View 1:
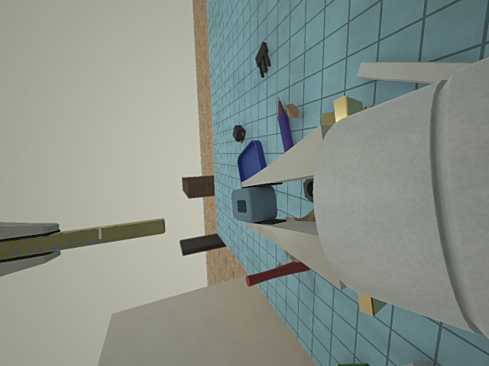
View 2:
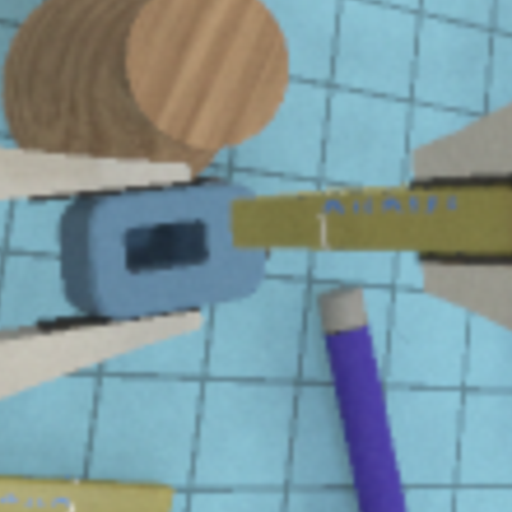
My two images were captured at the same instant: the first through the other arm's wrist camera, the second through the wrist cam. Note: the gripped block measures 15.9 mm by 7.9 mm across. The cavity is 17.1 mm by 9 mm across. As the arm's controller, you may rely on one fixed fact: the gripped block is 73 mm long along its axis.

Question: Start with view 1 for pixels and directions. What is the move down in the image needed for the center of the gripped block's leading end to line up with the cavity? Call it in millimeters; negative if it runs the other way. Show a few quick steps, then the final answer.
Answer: Tip at [165, 225], cavity at [241, 206]
Gap along the axis ≈ 51.5 mm
Pushed straight in, it lands at [243, 213]
Its miss has a component of 7.6 px down in the image
Scale that way ≈ 1.41 px/mm
Offset = 7.6 / 1.41 = 5.4 mm
Final answer: -5.4
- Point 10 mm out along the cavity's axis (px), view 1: [228, 208]
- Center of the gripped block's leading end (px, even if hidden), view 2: [273, 218]
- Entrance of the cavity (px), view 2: [167, 246]
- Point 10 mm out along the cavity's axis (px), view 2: [186, 246]
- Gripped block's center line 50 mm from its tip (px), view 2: [448, 215]
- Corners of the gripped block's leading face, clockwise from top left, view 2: [232, 205], [309, 196], [312, 232], [235, 242]
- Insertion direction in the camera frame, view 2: [-0.57, 0.12, 0.81]
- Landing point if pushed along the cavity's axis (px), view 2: [158, 220]
